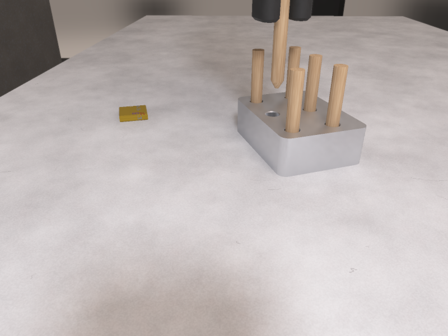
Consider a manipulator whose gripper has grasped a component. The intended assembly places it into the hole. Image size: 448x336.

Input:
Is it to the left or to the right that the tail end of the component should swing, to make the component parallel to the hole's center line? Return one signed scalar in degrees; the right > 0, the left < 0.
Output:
0

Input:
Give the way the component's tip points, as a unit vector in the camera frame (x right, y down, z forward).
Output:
[0.00, 0.88, 0.48]

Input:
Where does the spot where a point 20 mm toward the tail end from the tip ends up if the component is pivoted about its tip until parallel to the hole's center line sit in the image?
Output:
(278, 56)

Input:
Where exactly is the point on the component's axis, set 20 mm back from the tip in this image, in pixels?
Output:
(278, 56)

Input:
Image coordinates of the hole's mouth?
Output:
(272, 113)

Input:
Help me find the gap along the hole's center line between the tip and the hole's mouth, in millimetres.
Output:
19.3 mm

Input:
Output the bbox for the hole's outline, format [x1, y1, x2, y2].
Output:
[265, 111, 279, 116]

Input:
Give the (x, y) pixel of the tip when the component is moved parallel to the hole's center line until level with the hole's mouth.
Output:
(274, 115)

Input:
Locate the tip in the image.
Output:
(276, 87)

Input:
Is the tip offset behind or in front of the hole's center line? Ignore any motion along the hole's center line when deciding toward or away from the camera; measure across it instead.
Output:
In front
